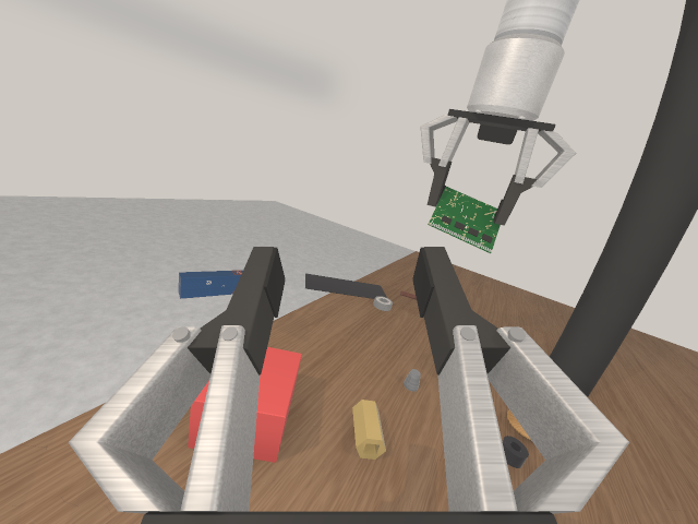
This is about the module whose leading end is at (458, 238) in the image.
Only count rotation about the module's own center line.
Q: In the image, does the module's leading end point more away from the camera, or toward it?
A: Toward
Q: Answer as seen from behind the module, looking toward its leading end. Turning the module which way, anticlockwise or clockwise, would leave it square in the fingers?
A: Clockwise
